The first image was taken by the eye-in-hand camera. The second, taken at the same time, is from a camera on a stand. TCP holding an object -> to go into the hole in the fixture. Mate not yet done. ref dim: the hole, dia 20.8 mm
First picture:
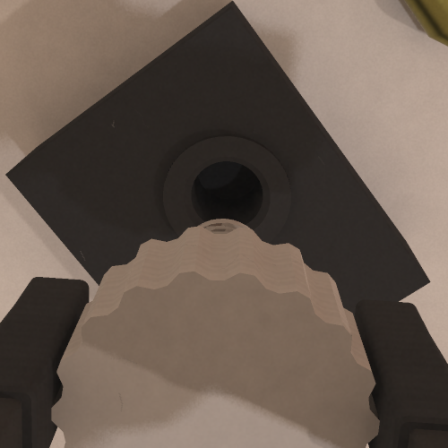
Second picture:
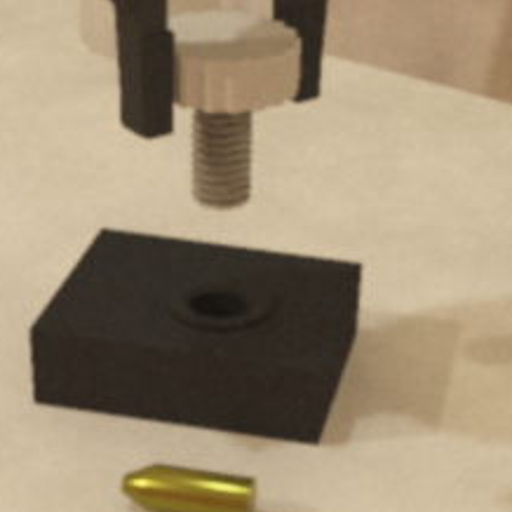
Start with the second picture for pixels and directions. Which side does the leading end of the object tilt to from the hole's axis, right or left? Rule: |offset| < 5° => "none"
none

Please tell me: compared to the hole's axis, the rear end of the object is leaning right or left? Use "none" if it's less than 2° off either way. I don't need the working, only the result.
none

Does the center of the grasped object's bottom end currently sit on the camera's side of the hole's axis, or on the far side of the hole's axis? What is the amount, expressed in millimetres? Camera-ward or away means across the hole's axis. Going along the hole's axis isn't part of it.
0 mm
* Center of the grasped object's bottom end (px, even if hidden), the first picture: [222, 257]
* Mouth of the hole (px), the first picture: [226, 198]
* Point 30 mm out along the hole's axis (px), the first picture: [223, 242]
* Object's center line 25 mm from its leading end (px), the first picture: [219, 315]
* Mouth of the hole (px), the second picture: [219, 300]
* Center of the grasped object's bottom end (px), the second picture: [220, 198]
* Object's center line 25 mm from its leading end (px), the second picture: [222, 125]
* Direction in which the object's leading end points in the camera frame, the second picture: [-0.06, 0.80, 0.59]
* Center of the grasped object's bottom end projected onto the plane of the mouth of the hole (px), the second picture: [218, 300]
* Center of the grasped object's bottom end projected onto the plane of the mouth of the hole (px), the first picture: [226, 198]
